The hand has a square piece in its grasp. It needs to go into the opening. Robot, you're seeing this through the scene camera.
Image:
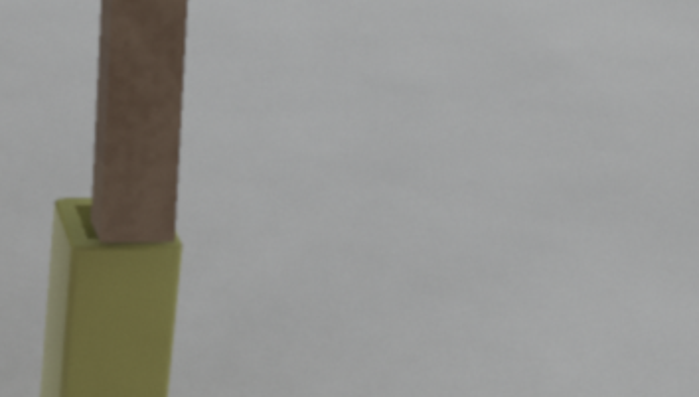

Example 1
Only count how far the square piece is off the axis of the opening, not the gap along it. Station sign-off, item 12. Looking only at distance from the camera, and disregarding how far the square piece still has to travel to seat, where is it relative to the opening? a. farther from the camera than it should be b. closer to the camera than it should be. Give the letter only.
b
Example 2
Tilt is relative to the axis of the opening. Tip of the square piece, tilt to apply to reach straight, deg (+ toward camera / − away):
-11°
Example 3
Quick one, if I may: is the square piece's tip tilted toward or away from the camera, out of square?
Toward
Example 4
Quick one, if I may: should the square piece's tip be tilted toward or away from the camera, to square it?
Away
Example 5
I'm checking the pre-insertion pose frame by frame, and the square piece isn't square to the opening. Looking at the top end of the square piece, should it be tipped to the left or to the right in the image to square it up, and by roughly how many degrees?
To the right, about 2°
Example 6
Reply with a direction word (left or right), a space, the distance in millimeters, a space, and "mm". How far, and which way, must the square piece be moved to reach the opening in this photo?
left 1.8 mm
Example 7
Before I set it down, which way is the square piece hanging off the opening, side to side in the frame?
Right
